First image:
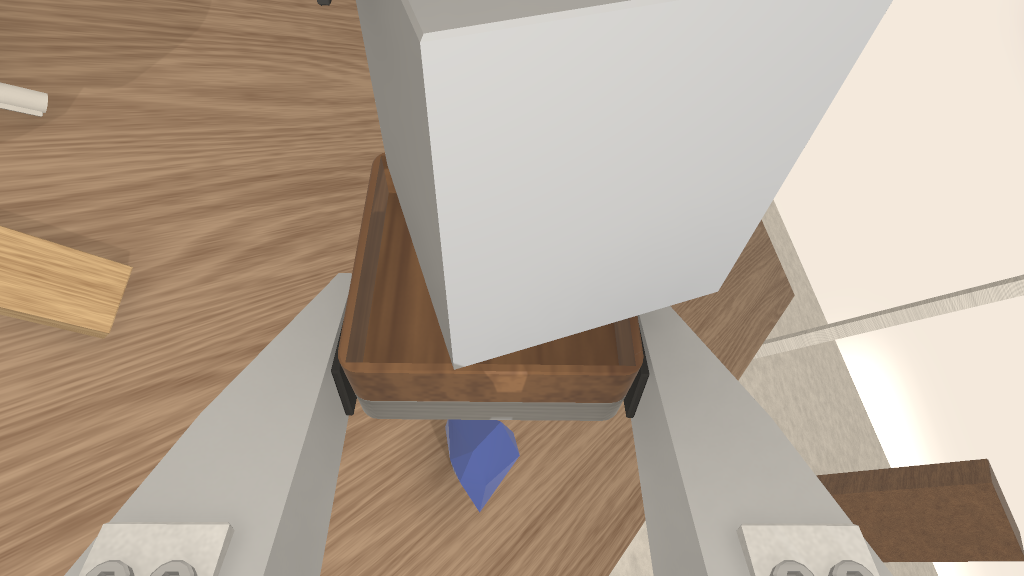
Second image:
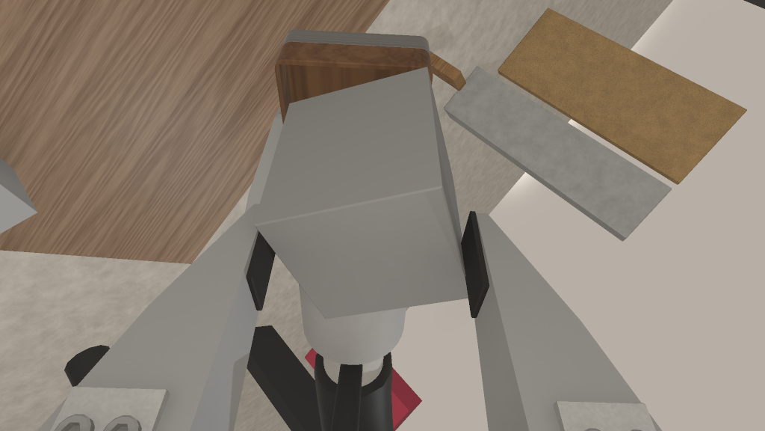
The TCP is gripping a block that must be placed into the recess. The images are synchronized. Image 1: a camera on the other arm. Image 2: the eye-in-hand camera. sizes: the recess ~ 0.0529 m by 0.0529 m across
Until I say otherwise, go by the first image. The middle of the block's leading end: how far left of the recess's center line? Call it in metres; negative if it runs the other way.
-0.009

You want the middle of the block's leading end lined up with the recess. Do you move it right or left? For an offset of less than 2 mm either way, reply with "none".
Left

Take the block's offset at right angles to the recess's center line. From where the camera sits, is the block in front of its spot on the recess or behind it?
behind

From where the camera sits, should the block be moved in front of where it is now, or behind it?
in front

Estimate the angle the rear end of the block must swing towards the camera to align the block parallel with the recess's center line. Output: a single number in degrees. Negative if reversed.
+1

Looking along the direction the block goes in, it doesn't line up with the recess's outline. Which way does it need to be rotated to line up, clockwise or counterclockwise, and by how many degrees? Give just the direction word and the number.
clockwise 19

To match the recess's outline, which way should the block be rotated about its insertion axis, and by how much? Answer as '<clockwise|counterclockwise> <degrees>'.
clockwise 19

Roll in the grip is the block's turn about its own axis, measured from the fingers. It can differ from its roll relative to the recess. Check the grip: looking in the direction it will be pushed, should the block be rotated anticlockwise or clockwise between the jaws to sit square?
It should be rotated clockwise between the jaws.
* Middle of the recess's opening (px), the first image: x=493, y=248
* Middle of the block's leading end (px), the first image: x=541, y=225
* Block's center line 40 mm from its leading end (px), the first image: x=564, y=36
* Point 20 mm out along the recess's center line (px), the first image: x=494, y=180
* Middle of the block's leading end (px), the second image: x=377, y=141
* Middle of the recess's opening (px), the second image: x=354, y=129
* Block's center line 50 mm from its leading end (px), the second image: x=373, y=241
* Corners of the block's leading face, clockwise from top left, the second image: x=289, y=102, x=427, y=66, x=452, y=175, x=339, y=199
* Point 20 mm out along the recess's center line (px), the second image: x=351, y=162
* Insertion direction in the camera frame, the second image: [0.01, -0.74, 0.67]
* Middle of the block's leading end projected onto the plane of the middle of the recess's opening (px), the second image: x=377, y=130
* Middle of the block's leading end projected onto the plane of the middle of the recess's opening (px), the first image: x=538, y=248
